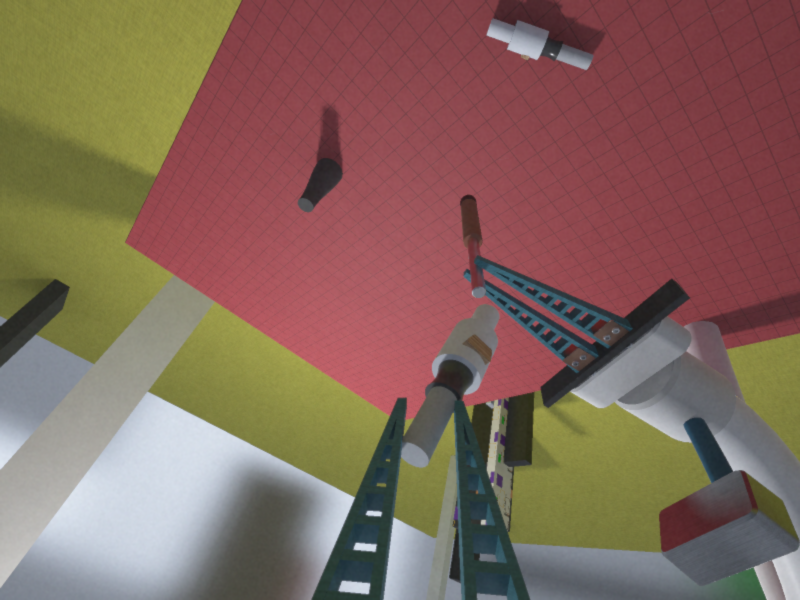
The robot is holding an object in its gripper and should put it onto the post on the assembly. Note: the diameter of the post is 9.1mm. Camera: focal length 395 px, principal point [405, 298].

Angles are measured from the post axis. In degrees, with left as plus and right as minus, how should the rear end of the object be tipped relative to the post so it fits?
-20°

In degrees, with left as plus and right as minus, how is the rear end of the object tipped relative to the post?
+20°

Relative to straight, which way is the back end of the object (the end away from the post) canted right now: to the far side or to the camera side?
Camera side

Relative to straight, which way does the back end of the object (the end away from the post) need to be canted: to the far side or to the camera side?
Far side

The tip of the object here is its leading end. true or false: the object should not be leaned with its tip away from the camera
true

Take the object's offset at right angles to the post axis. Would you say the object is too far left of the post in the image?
No

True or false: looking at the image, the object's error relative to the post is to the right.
True

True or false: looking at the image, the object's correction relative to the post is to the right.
False
